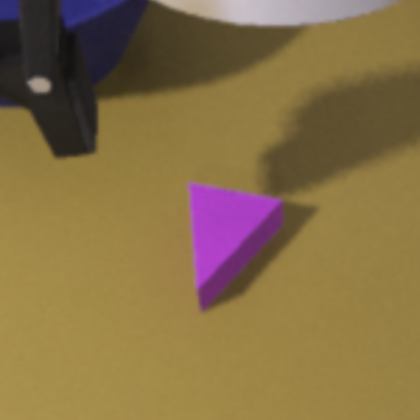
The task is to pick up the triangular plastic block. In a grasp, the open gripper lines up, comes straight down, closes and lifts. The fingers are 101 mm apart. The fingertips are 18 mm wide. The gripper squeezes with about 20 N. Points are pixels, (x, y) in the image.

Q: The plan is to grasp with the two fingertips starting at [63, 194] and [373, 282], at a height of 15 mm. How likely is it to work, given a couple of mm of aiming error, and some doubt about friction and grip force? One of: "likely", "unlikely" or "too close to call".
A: unlikely
